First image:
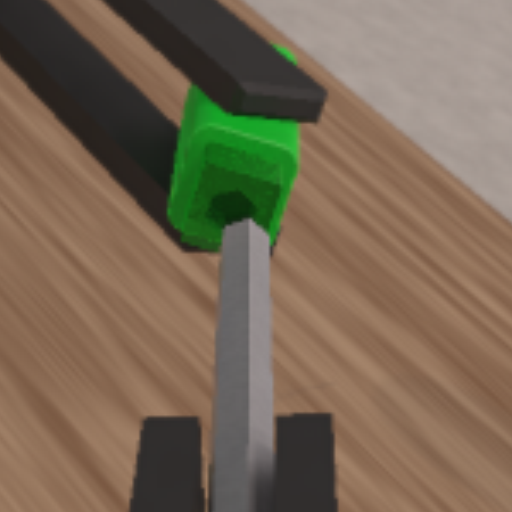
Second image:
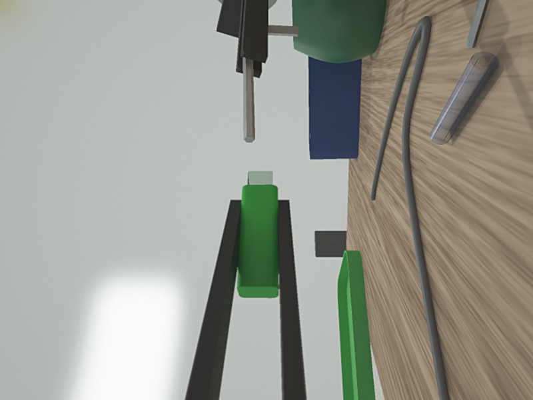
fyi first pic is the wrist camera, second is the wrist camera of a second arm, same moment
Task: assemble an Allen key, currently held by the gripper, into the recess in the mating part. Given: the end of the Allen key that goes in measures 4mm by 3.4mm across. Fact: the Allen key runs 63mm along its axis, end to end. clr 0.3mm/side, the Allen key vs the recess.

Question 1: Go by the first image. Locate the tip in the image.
(244, 241)
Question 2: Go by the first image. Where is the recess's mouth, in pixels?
(231, 213)
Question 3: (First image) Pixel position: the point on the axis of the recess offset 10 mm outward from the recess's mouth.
(227, 259)
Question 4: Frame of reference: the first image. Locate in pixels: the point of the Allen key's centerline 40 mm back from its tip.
(240, 480)
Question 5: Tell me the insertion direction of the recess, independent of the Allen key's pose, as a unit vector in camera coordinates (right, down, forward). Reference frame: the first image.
[0.01, -0.46, 0.89]
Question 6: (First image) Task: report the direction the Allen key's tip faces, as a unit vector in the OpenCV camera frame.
[-0.01, -0.42, 0.91]
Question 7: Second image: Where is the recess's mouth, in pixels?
(260, 177)
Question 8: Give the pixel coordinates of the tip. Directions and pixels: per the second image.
(249, 139)
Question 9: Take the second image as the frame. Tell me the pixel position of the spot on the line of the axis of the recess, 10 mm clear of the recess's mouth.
(261, 152)
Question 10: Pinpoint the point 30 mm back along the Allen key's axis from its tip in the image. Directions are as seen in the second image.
(248, 78)
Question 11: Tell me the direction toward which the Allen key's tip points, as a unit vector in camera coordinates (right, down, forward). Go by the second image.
[0.04, 0.85, -0.52]
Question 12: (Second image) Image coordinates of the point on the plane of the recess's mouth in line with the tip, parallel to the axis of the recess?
(247, 178)
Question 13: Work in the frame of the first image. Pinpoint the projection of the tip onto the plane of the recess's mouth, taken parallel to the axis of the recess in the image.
(247, 171)
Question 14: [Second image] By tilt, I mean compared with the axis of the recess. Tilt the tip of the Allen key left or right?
Left
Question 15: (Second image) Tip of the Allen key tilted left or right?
Right
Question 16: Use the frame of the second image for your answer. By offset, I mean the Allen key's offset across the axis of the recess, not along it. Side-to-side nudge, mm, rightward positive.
4.0 mm
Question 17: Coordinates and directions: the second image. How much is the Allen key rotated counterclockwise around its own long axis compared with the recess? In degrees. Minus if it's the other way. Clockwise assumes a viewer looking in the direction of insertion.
5
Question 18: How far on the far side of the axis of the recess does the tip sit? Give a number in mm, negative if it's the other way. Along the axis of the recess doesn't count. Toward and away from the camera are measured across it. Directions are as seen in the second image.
0.5
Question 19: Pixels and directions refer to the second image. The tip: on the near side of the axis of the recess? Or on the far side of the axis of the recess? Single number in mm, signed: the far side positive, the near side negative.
0.5
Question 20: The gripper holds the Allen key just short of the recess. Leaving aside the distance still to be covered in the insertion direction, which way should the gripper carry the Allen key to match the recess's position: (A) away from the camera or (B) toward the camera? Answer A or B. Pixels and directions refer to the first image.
A
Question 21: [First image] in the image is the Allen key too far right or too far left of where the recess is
too far right
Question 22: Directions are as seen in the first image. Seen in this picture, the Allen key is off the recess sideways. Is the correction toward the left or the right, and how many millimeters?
Toward the left, 1.2 mm
